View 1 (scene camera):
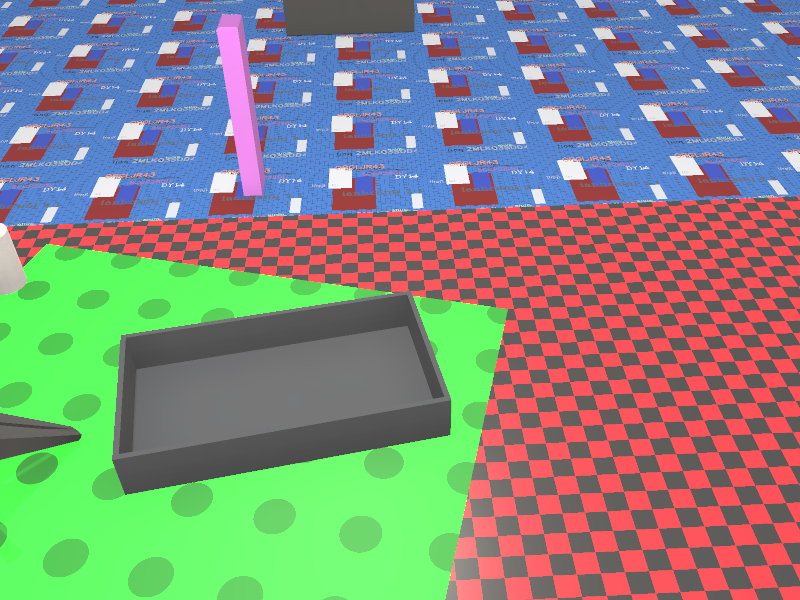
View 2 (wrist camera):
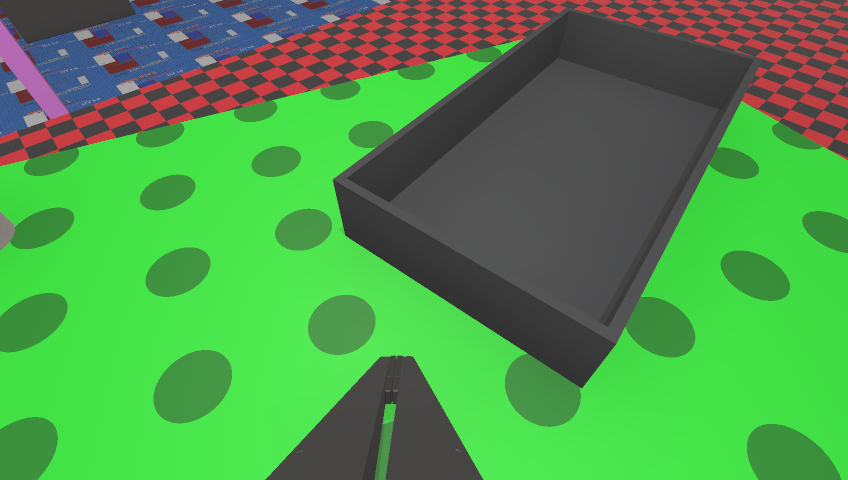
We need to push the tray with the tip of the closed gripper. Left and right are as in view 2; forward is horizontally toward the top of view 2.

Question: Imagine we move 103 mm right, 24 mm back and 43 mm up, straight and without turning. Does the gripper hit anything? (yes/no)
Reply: no

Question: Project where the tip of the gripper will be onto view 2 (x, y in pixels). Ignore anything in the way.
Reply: (794, 381)

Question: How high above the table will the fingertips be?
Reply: 47 mm
